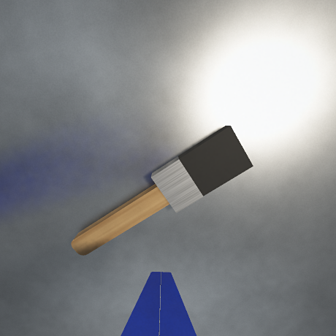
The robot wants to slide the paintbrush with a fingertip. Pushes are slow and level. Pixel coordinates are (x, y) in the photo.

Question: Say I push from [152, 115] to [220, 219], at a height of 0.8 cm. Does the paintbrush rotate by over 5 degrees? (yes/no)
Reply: yes
